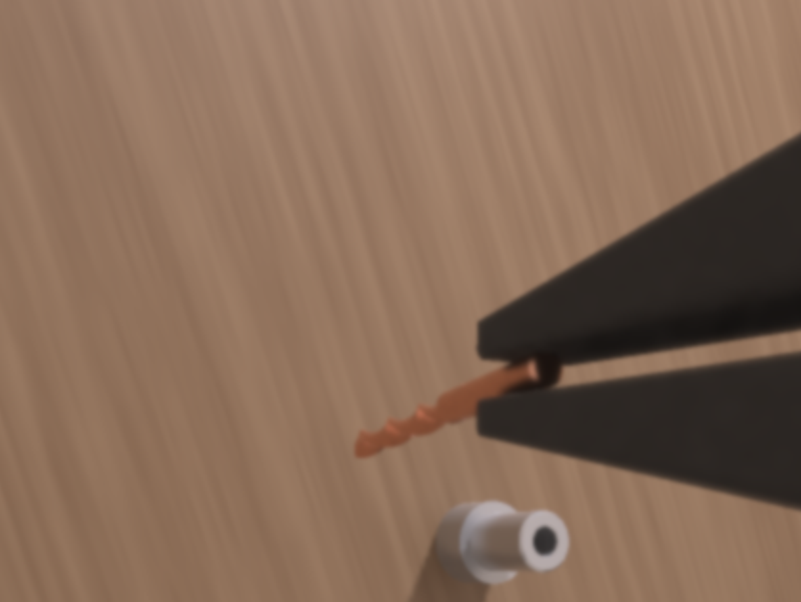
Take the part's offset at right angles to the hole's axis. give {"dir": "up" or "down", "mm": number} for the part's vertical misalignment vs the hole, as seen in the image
{"dir": "up", "mm": 16.5}
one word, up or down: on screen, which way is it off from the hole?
up
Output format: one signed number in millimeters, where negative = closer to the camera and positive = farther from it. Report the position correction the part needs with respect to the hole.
34.2
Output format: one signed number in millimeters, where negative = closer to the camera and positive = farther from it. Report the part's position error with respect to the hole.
-34.2
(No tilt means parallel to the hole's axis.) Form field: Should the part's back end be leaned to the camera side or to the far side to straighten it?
The back end should be leaned 6° to the far side.
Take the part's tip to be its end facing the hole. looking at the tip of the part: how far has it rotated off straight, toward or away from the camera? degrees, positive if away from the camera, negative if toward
+6°
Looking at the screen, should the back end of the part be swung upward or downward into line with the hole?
downward
